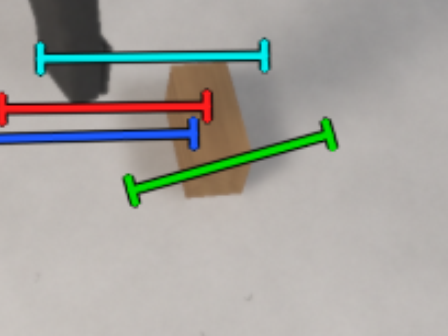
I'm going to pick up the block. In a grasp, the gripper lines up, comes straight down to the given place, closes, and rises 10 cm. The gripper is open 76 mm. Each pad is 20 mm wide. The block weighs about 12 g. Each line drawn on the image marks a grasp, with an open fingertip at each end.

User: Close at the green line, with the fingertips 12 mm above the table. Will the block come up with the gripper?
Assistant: Yes.
